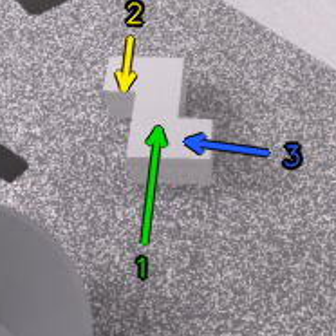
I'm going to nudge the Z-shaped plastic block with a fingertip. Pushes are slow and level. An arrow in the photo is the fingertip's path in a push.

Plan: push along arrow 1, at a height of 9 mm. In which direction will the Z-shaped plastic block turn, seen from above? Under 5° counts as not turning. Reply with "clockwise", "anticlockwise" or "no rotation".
no rotation
